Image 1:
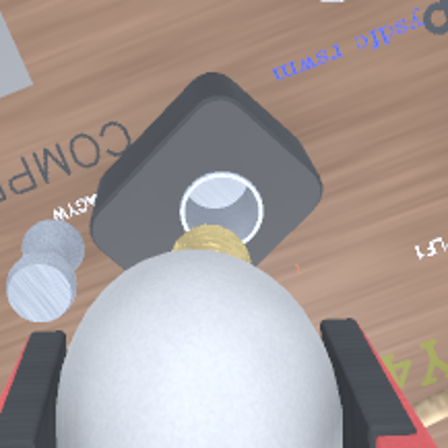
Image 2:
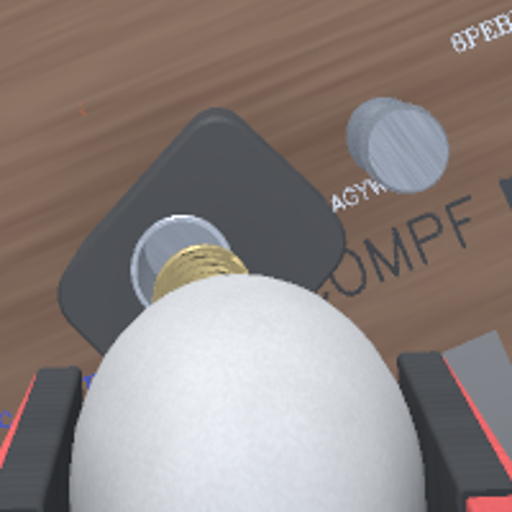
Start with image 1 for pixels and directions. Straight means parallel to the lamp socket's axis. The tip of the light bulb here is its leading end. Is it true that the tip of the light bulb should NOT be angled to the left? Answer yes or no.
no

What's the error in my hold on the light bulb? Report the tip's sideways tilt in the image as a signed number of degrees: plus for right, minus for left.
6.2°

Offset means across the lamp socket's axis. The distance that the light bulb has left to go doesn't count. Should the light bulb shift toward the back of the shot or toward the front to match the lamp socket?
Toward the front

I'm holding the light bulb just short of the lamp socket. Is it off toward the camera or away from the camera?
It's off away from the camera.

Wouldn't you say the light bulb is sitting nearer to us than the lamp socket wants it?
No

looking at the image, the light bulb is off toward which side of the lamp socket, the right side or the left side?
the left side

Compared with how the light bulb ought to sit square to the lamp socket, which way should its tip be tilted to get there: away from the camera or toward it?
Toward it

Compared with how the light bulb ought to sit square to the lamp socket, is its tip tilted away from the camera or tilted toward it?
Away from the camera
